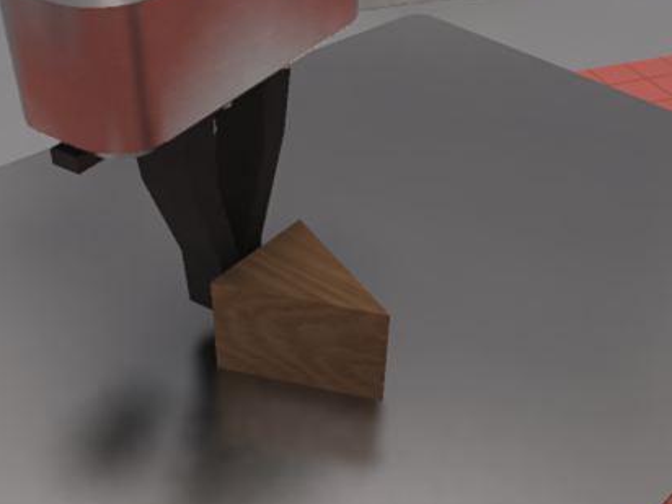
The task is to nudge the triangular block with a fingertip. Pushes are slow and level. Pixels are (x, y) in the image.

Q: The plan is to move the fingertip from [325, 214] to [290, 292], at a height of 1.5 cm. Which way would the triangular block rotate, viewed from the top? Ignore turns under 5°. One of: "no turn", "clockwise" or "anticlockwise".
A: anticlockwise
